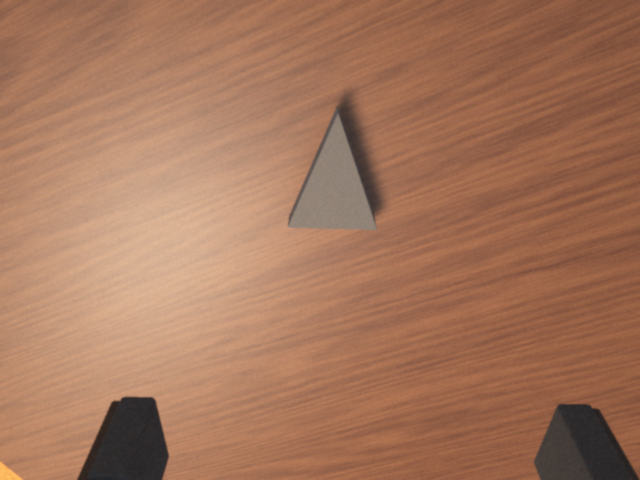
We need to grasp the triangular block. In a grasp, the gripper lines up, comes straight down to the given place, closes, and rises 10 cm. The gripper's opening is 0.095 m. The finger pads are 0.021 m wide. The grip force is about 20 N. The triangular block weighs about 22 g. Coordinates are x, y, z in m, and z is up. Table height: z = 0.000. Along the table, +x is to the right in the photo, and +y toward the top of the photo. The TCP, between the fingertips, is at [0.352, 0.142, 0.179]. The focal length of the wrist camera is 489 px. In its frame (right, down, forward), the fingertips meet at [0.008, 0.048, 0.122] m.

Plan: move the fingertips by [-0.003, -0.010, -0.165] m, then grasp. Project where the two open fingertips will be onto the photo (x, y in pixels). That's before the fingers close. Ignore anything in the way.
[244, 178] and [418, 181]

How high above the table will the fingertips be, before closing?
0.014 m

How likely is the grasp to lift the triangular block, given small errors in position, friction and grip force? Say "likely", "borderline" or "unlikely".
borderline

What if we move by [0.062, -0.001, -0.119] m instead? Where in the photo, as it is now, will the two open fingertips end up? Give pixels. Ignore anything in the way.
[372, 205] and [580, 209]
